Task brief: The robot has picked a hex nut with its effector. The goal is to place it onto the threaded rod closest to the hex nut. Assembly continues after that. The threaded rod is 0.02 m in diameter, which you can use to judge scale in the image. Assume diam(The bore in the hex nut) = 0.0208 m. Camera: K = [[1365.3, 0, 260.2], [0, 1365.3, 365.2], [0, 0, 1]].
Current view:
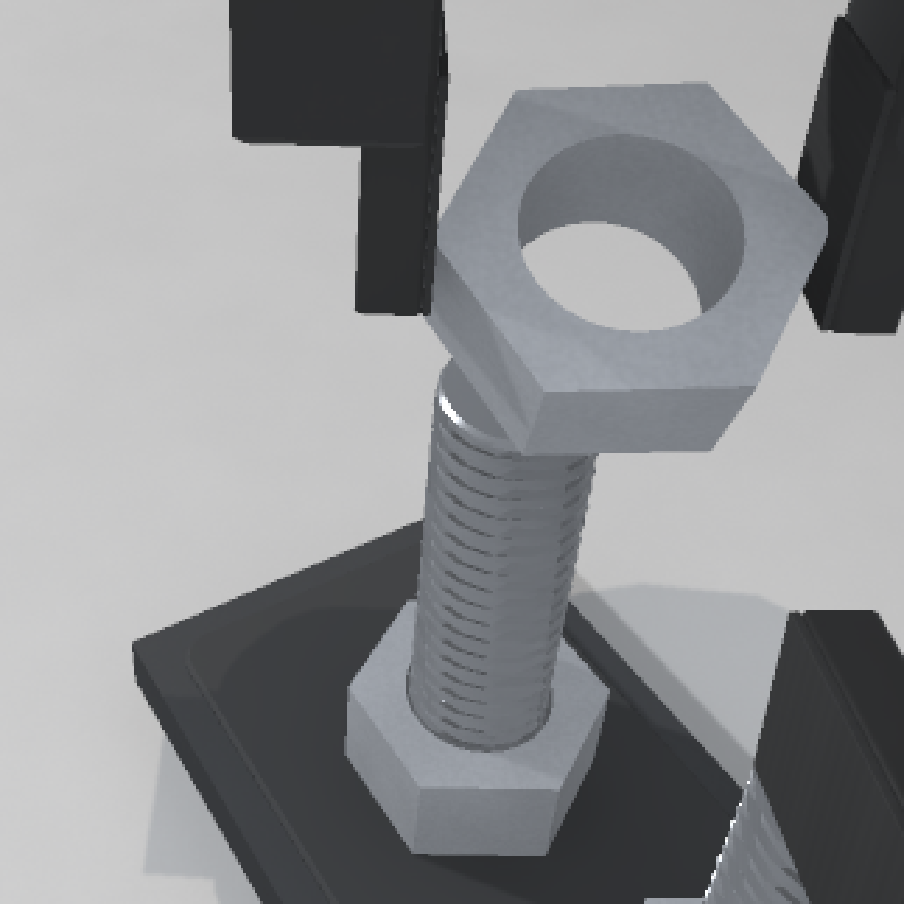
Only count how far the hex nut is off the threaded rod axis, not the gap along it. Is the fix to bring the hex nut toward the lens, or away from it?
Away from the lens, 4 mm.
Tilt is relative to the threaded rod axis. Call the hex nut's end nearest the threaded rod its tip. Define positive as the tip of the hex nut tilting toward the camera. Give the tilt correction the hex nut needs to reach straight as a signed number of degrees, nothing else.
26
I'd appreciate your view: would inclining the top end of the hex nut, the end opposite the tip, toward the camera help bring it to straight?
No
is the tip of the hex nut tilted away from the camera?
yes
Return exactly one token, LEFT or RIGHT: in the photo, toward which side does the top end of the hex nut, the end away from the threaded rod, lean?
RIGHT
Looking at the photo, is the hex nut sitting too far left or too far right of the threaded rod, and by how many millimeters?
Too far right, 7 mm
